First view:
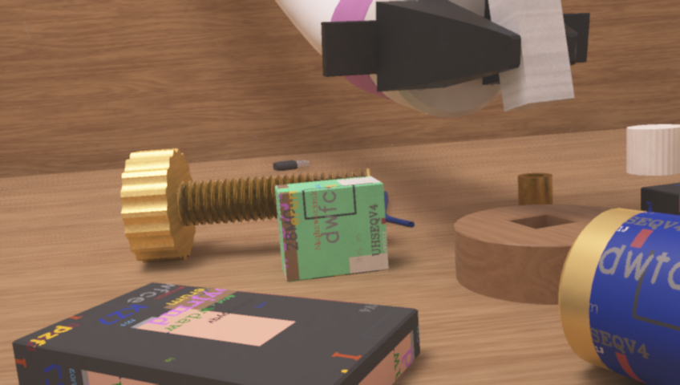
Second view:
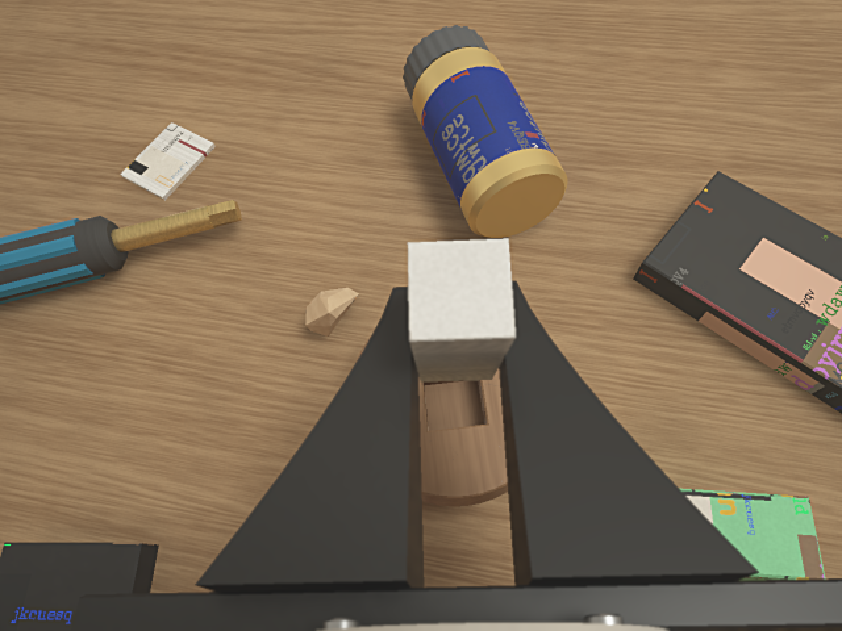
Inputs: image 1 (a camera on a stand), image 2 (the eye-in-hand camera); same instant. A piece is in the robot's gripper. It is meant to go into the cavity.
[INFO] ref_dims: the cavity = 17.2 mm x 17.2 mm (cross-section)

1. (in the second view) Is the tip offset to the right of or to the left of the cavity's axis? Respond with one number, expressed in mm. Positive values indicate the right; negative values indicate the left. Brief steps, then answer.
Tip at x=454, y=346, cavity at x=453, y=398
Gap along the axis ≈ 39.5 mm
Pushed straight in, it lands at x=456, y=396
Its miss has a component of 2.2 px to the right
Scale that way ≈ 3.38 px/mm
Offset = 2.2 / 3.38 = 0.7 mm
Answer: +0.7

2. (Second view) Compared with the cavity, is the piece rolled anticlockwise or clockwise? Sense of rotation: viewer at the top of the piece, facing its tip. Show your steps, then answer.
Across its tip, its midline runs from x=419, y=347 to x=489, y=345
Matched to the cavity, that would run from x=419, y=350 to x=489, y=342
So it's rolled about 5° clockwise
Answer: clockwise

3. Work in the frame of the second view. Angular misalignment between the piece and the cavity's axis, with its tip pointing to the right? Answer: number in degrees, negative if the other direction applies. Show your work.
Tip at x=454, y=346
30 mm back along its center line: x=457, y=313
If it were straight, that would be at x=453, y=285
The difference has a component of 3.7 px to the right
At about 5.36 px/mm, that's 3.7 / 5.36 = 0.7 mm
Its top leans asin(0.7 / 30) = 1° that way, so its tip points to the left
Answer: -1

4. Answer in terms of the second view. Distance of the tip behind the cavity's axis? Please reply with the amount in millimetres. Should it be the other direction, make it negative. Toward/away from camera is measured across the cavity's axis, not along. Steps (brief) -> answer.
The second view: tip at x=454, y=346, cavity at x=453, y=398
The first view: tip at x=538, y=105, cavity at x=541, y=220
Let g be the gap along the axis, d the offset away from the second view's camera, and s the offset to the right in the second view
s ≈ 0.7 mm
In the second view it looks 12.2 mm out along the axis: 0.29 g + 0.96 d - 0.01 s = 12.2
In the first view it looks 38.4 mm out along the axis: 0.98 g - 0.19 d - 0.11 s = 38.4
Solving: g = 39.4 mm, d = 0.8 mm
Answer: +0.8

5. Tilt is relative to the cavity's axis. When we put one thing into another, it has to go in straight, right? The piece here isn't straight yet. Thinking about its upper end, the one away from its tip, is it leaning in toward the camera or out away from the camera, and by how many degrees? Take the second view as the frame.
In toward the camera, 11 degrees.
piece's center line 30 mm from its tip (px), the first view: x=525, y=16
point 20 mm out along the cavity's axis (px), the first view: x=540, y=162
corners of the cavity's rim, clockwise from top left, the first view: x=505, y=219, x=546, y=213, x=579, y=221, x=536, y=228
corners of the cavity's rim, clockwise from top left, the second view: x=422, y=374, x=478, y=368, x=487, y=423, x=428, y=430
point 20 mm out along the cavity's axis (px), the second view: x=453, y=376
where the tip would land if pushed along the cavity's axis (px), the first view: x=540, y=221

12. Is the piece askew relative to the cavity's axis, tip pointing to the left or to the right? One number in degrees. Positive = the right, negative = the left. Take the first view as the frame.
+7

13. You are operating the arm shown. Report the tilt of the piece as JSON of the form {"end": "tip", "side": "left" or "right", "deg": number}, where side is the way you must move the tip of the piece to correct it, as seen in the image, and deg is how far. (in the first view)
{"end": "tip", "side": "left", "deg": 7}
